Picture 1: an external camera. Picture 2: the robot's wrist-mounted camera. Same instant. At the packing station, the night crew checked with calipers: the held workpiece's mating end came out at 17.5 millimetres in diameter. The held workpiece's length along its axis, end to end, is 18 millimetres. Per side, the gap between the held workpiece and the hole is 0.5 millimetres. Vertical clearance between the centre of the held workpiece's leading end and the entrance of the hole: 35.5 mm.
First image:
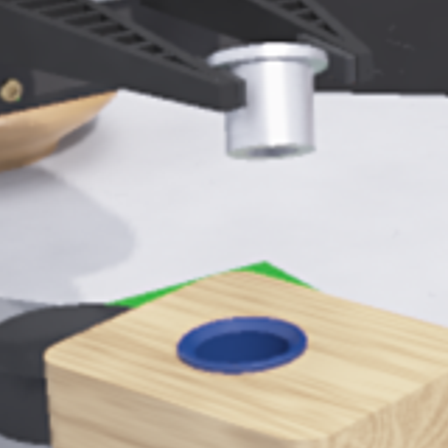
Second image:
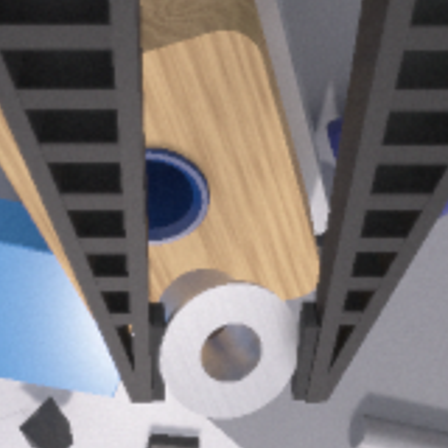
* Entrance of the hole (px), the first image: (241, 340)
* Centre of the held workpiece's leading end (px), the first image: (271, 152)
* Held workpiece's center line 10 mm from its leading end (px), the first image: (268, 101)
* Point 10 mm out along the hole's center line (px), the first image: (239, 291)
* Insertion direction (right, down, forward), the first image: [0.04, 0.96, 0.27]
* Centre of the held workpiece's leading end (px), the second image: (202, 314)
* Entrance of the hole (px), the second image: (149, 201)
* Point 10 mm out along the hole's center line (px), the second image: (149, 232)
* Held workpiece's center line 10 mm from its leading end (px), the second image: (217, 334)
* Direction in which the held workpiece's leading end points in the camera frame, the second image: [-0.25, -0.37, 0.90]
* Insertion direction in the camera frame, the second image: [-0.02, -0.75, 0.66]
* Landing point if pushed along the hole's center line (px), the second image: (198, 191)
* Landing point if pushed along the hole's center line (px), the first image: (281, 323)

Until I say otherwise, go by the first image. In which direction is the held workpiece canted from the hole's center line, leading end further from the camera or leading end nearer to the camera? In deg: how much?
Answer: 29° nearer

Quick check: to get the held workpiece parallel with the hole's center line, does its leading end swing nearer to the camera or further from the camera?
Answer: Further

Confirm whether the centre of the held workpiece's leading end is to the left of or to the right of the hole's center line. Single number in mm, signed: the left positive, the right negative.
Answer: -7.8

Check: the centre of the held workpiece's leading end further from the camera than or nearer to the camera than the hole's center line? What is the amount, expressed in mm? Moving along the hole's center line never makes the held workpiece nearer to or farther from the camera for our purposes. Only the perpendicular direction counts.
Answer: 7.1 mm further

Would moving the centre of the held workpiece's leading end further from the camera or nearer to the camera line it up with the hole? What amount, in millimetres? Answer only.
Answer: 7.1 mm nearer

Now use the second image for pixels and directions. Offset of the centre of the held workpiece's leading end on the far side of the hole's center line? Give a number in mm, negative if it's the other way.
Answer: -2.7

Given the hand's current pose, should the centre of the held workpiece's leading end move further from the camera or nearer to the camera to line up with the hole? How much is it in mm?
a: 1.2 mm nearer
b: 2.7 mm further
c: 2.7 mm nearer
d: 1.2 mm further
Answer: b
